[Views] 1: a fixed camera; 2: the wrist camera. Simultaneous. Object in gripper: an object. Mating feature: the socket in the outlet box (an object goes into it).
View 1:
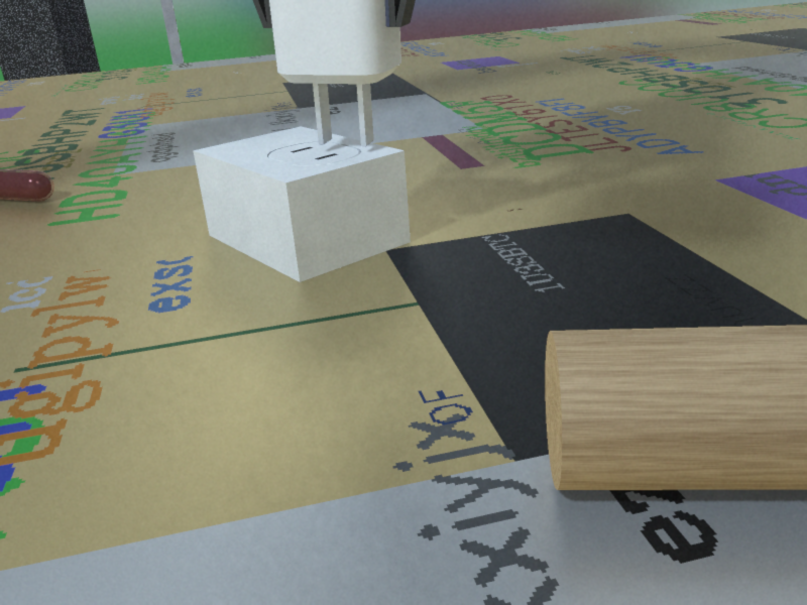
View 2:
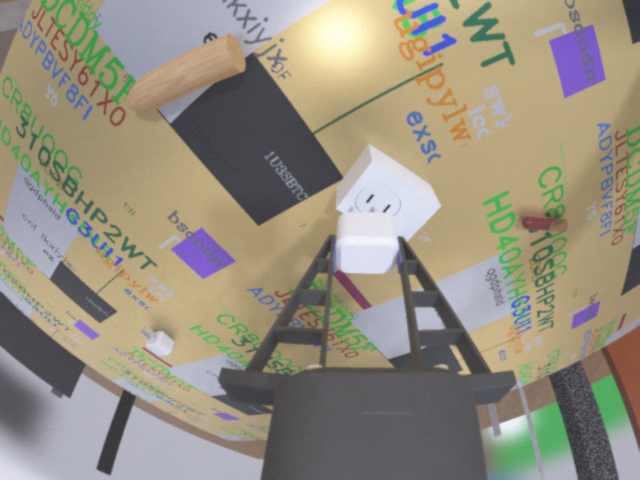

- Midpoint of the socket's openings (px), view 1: (313,153)
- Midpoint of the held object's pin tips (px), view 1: (346,143)
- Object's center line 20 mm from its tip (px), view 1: (340,69)
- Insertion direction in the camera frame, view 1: [0.07, 0.90, 0.43]
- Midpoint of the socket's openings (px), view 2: (378,203)
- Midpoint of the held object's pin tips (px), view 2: (364,210)
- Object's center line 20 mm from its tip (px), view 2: (365,229)
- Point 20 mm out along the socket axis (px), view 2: (382,223)
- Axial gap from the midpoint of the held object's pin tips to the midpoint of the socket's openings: 2 mm
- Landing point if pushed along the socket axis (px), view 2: (363,208)
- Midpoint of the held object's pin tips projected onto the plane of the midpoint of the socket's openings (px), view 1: (347,150)

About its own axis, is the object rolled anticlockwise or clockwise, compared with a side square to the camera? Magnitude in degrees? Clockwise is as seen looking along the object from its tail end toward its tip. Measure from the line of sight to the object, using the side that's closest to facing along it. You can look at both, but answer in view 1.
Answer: 22.8° clockwise

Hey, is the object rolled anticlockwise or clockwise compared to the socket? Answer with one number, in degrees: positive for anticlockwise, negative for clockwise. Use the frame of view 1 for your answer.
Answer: 32.8

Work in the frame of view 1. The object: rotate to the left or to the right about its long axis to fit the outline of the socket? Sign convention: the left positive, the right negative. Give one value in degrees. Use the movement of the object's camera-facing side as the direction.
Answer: 32.8

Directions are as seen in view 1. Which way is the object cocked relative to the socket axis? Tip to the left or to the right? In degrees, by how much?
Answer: 1.2° left

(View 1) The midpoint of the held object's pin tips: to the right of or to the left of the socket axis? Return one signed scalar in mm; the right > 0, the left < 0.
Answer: 9
